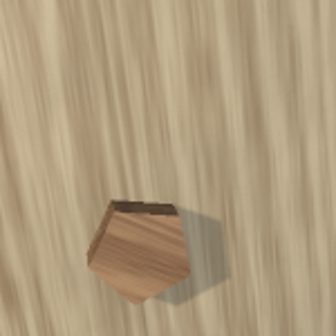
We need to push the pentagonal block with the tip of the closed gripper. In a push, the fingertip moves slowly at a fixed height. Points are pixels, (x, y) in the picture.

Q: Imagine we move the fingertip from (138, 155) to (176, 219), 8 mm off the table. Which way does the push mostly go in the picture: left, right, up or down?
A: down

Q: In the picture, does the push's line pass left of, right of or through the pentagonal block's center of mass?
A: Right of it

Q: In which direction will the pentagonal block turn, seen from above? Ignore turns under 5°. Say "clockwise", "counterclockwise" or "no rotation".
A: clockwise
